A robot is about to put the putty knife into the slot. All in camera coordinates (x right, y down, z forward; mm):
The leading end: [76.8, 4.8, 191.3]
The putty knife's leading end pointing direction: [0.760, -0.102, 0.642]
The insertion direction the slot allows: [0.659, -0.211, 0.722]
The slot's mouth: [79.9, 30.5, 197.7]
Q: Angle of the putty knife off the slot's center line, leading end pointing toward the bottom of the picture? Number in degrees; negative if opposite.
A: 5
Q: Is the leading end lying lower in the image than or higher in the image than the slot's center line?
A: Higher
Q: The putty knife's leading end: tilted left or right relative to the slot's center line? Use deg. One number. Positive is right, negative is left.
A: 8
